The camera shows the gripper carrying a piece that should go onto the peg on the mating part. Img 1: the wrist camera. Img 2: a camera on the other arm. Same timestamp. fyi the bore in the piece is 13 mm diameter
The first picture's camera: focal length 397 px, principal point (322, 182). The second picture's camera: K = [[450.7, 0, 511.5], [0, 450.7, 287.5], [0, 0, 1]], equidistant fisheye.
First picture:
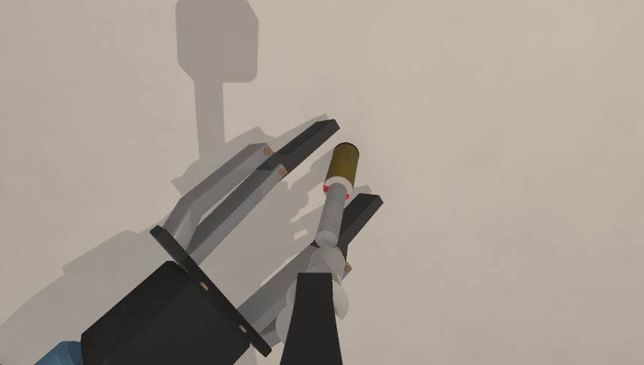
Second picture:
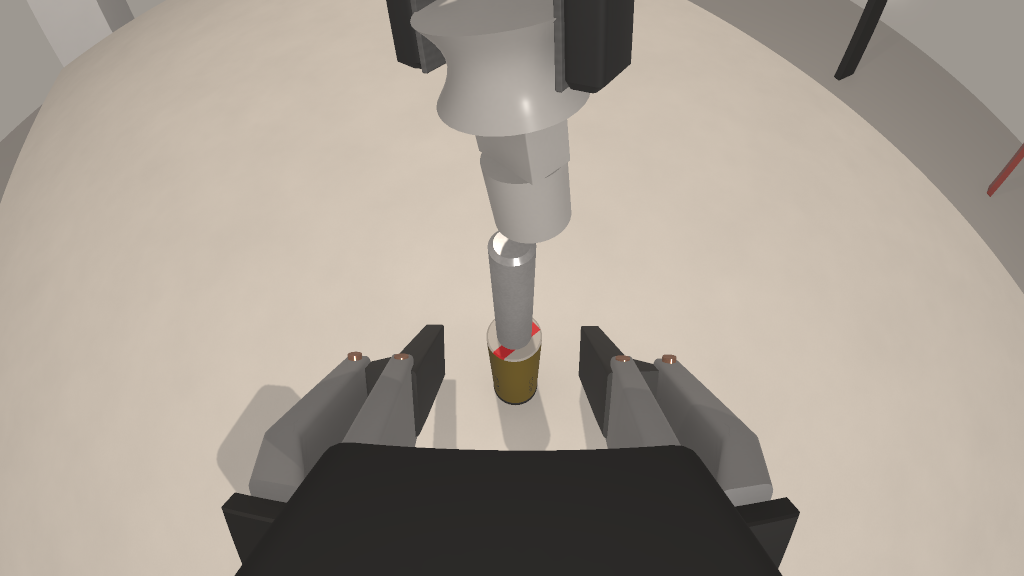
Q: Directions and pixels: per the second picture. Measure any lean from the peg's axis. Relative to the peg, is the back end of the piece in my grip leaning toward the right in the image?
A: No
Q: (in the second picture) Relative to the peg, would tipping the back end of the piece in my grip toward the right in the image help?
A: Yes
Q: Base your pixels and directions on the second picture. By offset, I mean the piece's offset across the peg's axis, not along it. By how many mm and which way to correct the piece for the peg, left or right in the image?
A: 4.9 mm left
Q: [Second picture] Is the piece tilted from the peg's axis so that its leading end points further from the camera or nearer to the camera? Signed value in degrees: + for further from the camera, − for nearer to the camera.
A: -3.6
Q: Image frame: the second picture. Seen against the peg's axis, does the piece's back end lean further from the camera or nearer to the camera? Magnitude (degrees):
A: further, 3.6 degrees
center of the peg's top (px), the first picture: (325, 241)
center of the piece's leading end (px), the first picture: (328, 261)
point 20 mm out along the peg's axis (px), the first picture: (320, 267)
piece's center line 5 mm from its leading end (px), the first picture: (326, 266)
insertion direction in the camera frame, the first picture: [0.15, -0.49, 0.86]
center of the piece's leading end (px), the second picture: (532, 214)
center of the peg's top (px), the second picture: (511, 242)
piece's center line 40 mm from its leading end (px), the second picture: (506, 53)
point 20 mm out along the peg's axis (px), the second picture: (510, 186)
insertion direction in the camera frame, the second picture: [0.02, 0.51, 0.86]
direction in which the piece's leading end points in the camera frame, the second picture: [0.14, 0.56, 0.81]
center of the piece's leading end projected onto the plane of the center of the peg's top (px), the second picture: (531, 242)
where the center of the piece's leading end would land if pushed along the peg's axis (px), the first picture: (330, 248)
